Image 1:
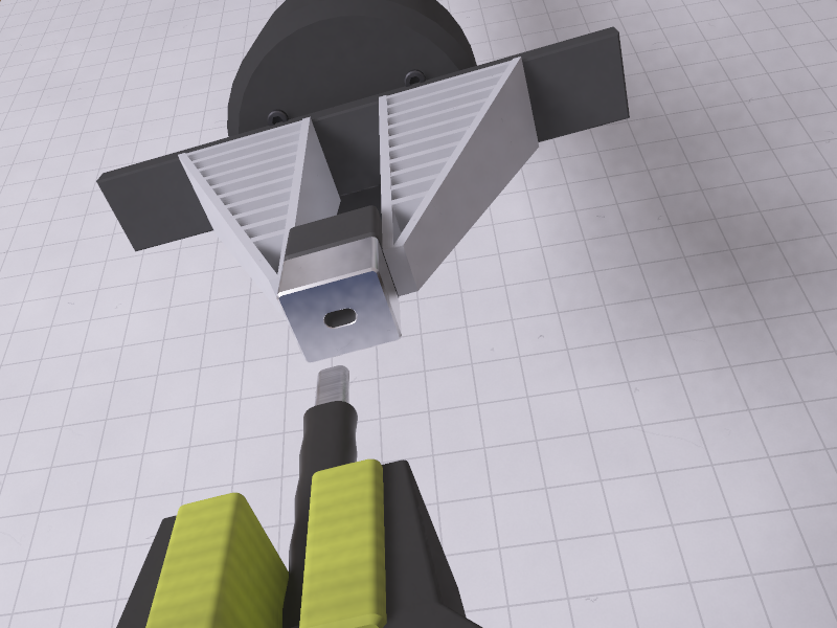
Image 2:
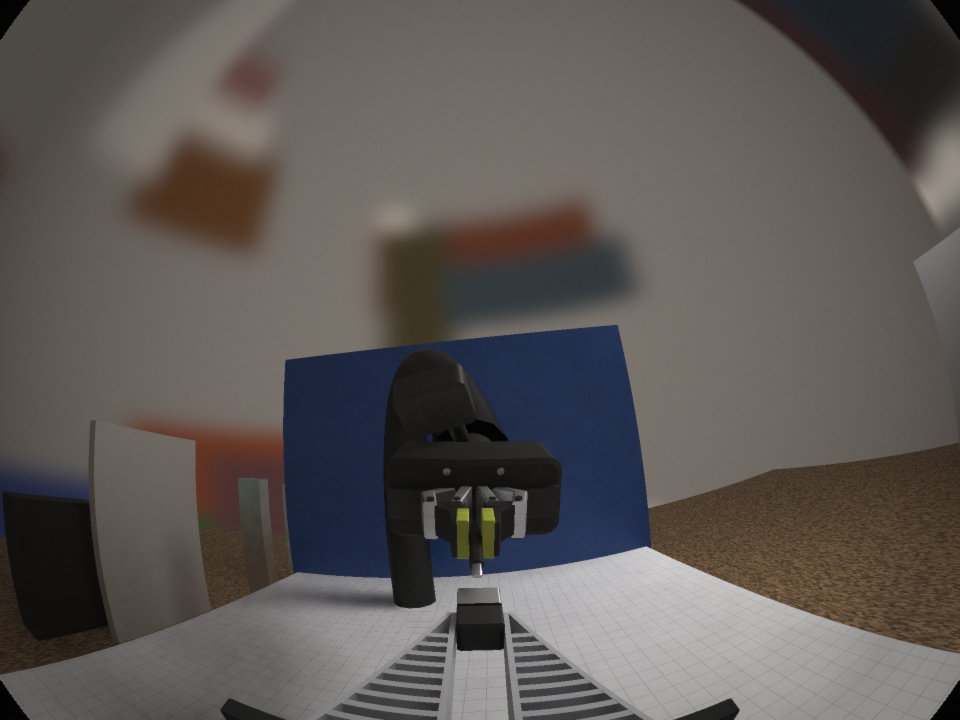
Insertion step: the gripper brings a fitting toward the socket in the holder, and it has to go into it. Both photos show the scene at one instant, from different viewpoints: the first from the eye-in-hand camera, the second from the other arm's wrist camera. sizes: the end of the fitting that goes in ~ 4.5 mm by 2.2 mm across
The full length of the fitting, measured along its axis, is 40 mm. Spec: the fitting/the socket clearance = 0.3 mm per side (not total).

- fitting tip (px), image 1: x=333, y=372
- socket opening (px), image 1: x=340, y=318
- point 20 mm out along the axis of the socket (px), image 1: x=335, y=401
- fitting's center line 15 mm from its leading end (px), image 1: x=328, y=449
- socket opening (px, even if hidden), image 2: x=478, y=600
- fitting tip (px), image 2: x=477, y=576
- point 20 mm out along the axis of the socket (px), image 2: x=477, y=573
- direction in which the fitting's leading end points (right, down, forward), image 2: [0.03, 0.00, -1.00]
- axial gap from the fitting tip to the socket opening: 15.8 mm
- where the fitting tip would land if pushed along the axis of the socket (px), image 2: x=478, y=597
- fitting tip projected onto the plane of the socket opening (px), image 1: x=337, y=310
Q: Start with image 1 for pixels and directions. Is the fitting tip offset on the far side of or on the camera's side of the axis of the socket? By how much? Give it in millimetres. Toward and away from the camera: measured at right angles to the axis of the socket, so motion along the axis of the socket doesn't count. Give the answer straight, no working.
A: camera's side, 1.4 mm
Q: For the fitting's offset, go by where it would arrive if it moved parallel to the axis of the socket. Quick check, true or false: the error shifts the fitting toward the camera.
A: True
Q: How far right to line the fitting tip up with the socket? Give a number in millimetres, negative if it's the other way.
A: 0.5
